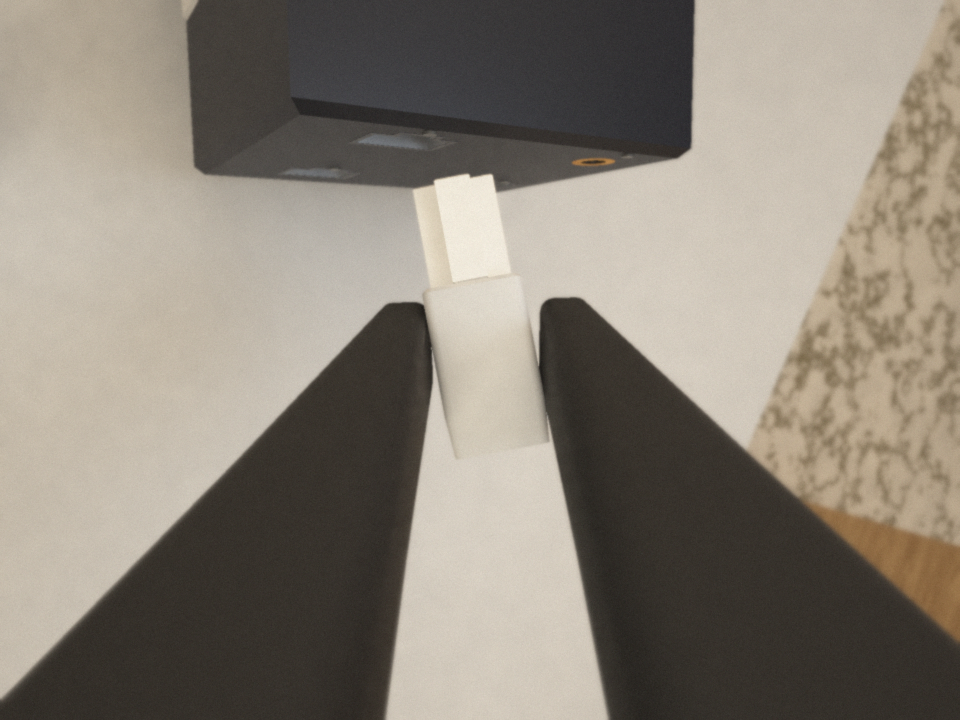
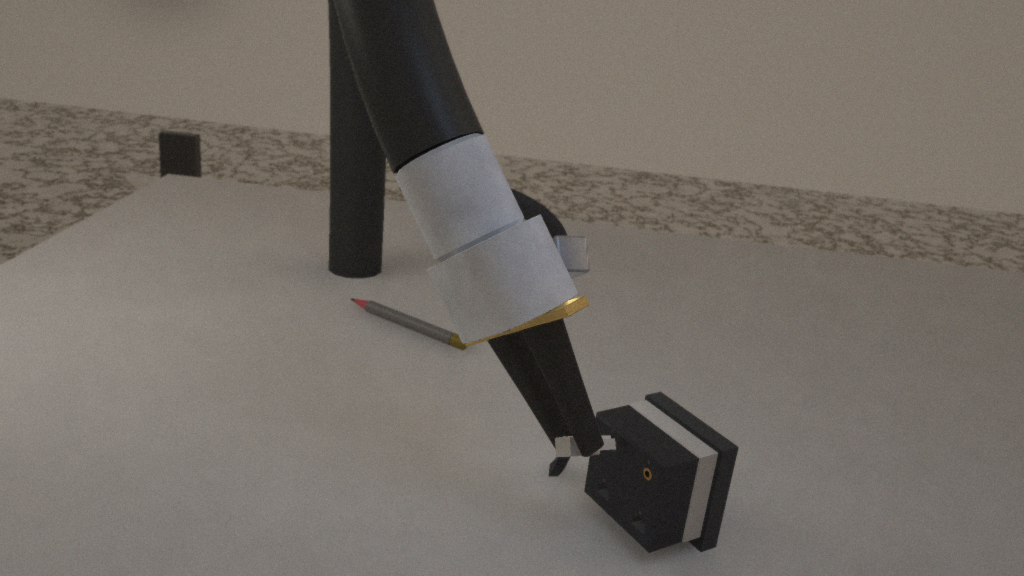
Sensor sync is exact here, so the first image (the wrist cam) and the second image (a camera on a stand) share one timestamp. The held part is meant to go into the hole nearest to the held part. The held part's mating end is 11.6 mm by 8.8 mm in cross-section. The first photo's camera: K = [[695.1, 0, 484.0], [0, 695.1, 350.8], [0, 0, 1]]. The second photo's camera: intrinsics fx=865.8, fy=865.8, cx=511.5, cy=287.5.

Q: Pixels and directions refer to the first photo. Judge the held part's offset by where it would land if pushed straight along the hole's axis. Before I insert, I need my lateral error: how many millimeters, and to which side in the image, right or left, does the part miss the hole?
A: 7 mm, right

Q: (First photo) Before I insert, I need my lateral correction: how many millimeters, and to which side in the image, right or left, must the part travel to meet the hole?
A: 7 mm, left

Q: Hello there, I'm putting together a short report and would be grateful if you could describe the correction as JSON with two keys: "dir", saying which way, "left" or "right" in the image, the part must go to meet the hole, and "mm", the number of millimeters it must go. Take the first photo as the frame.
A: {"dir": "left", "mm": 7}

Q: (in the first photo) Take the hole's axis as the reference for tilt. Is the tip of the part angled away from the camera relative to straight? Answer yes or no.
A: yes

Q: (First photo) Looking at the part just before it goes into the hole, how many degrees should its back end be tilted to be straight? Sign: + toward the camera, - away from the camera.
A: -10°

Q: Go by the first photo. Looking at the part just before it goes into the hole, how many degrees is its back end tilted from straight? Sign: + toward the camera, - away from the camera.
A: +10°

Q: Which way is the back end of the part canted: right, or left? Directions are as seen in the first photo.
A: It's canted right.

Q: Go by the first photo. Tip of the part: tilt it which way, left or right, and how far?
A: 9° to the right

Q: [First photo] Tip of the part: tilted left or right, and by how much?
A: Left by 9°
